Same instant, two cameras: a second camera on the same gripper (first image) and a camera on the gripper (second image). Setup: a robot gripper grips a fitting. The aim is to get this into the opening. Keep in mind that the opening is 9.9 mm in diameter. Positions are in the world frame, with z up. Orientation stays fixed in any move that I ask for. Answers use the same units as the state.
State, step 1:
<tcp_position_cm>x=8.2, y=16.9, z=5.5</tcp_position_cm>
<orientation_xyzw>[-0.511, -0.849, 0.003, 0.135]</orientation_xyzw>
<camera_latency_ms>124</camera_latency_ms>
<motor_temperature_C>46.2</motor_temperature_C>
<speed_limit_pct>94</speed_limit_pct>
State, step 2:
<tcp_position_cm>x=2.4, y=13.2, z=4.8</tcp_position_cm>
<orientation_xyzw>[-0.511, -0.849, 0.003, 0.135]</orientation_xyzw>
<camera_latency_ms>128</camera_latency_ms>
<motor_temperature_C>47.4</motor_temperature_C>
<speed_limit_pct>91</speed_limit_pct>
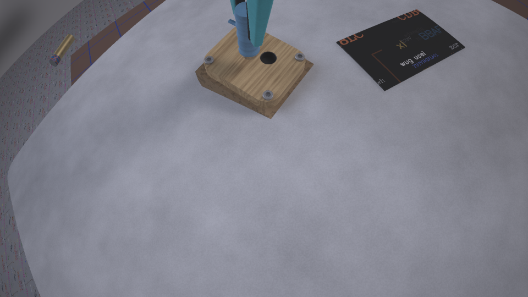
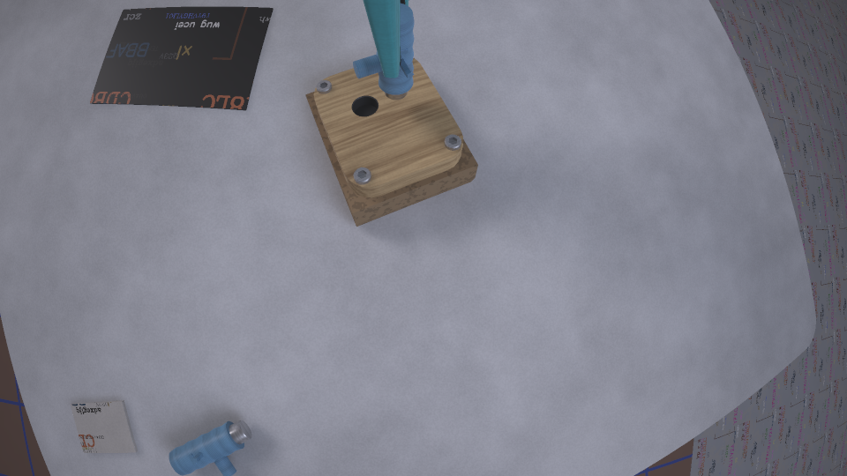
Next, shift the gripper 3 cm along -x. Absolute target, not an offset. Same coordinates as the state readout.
x=-0.6, y=13.2, z=4.8

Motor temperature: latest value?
47.4 C

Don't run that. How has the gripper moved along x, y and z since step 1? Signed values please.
x=-5.8, y=-3.7, z=-0.7
